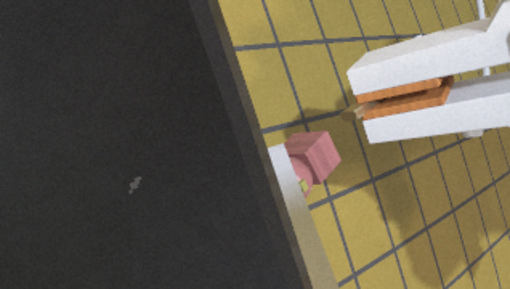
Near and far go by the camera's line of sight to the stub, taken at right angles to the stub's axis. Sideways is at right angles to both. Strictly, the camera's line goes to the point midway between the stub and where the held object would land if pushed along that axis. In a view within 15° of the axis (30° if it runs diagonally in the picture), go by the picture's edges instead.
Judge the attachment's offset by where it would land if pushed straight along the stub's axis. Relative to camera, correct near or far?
Near
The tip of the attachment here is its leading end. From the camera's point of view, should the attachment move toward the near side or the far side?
Toward the near side.
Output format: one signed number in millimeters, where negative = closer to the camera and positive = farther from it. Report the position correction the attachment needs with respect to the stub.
-2.3
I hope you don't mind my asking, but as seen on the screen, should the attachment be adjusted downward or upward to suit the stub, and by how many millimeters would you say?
Upward, 2.0 mm
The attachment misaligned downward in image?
Yes
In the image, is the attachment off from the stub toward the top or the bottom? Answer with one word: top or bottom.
bottom
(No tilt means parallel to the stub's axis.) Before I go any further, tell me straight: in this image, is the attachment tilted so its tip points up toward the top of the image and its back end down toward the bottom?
Yes
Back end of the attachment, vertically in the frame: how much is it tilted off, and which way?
10°, down
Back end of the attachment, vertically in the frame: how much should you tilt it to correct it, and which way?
10°, up
